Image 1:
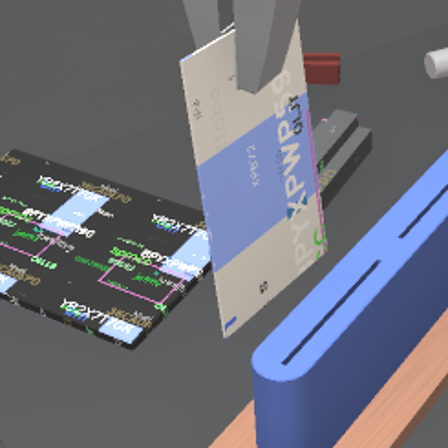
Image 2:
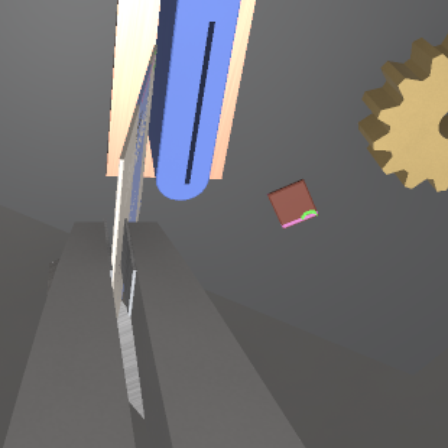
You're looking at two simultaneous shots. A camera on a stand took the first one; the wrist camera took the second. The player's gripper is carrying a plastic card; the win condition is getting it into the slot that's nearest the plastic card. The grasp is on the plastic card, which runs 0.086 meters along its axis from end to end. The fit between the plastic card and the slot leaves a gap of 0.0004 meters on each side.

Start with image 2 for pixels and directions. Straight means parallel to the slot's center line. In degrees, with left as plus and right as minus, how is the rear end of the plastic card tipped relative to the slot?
+7°
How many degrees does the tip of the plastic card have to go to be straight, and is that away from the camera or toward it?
8°, toward the camera
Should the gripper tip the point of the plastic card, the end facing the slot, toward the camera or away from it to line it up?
Toward the camera
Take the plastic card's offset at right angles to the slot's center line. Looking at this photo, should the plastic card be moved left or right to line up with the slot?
It should be moved right.
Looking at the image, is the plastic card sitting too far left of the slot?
Yes
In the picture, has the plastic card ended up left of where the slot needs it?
Yes
